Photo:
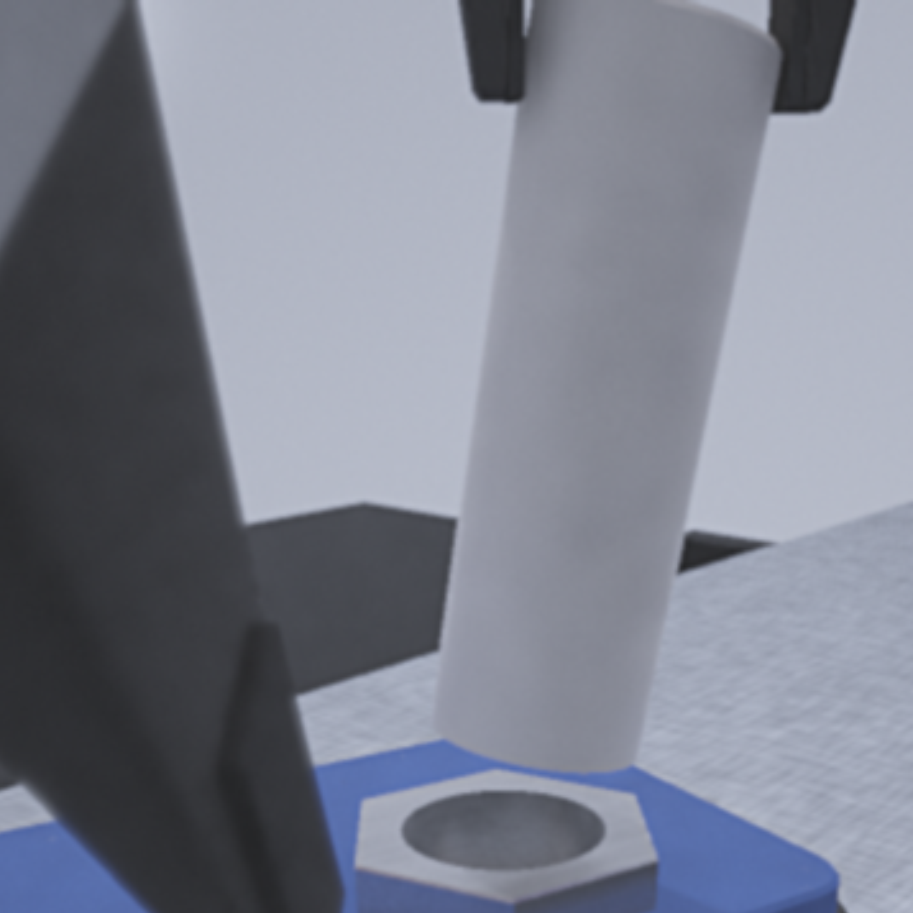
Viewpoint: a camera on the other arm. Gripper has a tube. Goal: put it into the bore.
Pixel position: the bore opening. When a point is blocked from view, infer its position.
(504, 827)

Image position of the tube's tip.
(535, 736)

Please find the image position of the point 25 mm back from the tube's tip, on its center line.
(562, 578)

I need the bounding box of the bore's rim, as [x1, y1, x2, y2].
[401, 789, 606, 870]

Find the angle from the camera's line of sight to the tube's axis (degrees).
74°

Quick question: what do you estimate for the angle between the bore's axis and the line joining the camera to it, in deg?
67°

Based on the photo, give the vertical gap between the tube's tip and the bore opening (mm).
16 mm

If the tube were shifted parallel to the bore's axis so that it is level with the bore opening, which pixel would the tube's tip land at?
(535, 828)

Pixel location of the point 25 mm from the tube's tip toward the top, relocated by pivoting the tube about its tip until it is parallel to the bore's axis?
(535, 577)

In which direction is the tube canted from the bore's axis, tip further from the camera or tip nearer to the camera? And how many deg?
nearer, 3°

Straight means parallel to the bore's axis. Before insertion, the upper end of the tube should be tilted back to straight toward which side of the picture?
Left

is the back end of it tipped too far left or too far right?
right

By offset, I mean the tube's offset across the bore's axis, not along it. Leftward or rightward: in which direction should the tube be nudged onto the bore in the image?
Leftward

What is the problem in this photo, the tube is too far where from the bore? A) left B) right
B
